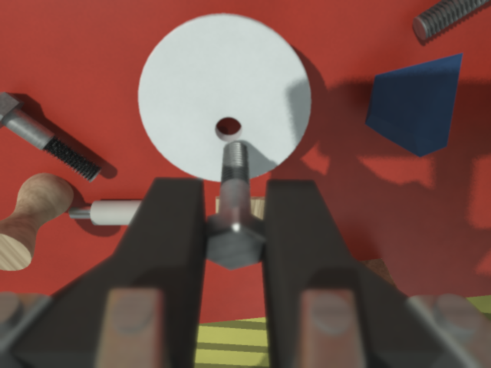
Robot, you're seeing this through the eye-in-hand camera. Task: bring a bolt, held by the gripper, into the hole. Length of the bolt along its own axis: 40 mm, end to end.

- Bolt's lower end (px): [235, 150]
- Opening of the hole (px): [228, 129]
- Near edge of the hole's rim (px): [228, 116]
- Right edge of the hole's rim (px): [242, 129]
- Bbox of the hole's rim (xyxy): [214, 116, 242, 142]
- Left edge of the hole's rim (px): [214, 129]
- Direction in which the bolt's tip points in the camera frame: [-0.02, -0.60, 0.80]
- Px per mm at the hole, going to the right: 3.3
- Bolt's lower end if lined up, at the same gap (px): [228, 133]
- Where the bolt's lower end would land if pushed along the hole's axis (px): [235, 146]
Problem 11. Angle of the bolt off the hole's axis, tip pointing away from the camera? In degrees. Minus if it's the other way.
-2
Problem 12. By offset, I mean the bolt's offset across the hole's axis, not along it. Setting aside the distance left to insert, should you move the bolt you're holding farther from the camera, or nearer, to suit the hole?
Nearer
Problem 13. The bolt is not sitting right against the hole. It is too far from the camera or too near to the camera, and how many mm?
Too far from the camera, by 5.7 mm.
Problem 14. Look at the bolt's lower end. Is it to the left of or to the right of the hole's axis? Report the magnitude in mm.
2.2 mm right
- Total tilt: 2 degrees
